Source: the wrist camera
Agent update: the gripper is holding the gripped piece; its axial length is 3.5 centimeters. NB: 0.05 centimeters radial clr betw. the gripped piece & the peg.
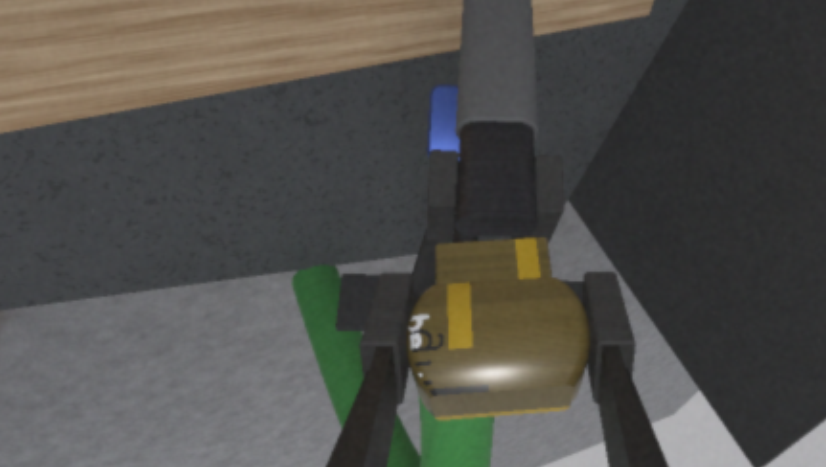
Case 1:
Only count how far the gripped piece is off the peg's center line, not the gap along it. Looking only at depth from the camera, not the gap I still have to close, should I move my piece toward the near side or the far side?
Toward the near side.
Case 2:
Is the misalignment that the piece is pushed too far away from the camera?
Yes
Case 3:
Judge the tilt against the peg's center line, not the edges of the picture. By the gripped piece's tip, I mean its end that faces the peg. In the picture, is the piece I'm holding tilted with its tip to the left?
Yes
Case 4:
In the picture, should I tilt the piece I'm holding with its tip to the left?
No
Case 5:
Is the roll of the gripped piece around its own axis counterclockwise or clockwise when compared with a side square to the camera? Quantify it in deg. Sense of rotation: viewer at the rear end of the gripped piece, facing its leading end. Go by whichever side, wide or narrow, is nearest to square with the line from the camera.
1 degree clockwise
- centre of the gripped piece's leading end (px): x=492, y=256
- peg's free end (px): x=496, y=226
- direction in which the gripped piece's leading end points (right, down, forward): [-0.08, -0.79, 0.61]
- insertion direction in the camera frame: [-0.01, -0.79, 0.62]
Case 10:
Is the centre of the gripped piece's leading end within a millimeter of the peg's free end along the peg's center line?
no
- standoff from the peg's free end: 0.74 cm
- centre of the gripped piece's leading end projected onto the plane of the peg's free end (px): x=492, y=230
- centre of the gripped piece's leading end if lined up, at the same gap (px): x=496, y=252
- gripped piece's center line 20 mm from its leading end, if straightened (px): x=491, y=334
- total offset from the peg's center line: 0.23 cm
